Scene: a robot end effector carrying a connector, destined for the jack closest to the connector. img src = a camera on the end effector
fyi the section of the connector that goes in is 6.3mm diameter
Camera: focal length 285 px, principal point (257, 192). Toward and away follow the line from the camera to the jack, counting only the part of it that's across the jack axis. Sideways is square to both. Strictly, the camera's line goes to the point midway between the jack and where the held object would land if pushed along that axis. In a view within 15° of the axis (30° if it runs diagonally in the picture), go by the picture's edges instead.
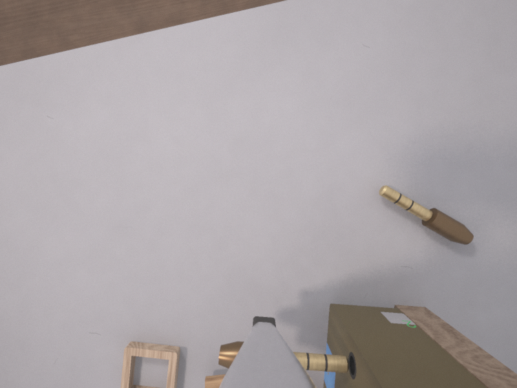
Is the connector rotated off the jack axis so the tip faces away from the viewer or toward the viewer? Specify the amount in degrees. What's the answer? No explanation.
0.0°
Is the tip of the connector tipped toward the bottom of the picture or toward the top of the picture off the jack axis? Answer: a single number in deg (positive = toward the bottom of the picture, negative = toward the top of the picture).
0.0
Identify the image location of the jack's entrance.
(352, 365)
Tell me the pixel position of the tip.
(347, 364)
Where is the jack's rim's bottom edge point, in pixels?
(353, 375)
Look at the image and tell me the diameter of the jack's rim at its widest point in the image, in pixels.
20 px
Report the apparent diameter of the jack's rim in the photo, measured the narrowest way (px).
5 px
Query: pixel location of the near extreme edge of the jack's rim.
(354, 365)
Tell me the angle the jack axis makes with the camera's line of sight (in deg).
72.5°
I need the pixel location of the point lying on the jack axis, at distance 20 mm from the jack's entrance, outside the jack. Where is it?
(304, 361)
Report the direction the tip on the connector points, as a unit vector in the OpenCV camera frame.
[1.00, 0.07, -0.01]
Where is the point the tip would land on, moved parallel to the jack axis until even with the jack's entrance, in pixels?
(352, 364)
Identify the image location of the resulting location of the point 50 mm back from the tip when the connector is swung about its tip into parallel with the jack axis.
(229, 355)
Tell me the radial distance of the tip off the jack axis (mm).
0.2 mm
